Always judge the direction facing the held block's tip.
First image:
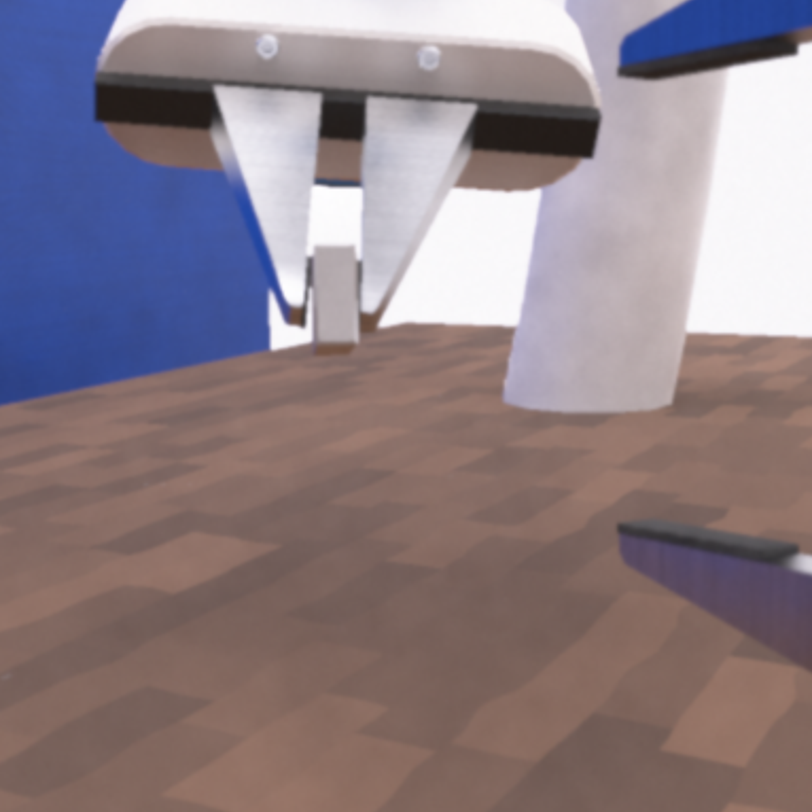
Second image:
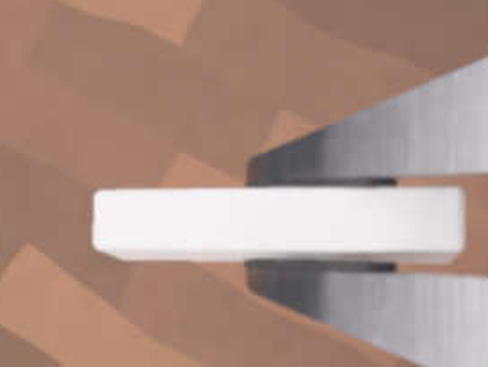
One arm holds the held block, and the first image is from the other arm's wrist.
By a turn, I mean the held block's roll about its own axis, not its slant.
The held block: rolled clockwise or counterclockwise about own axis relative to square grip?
Counterclockwise
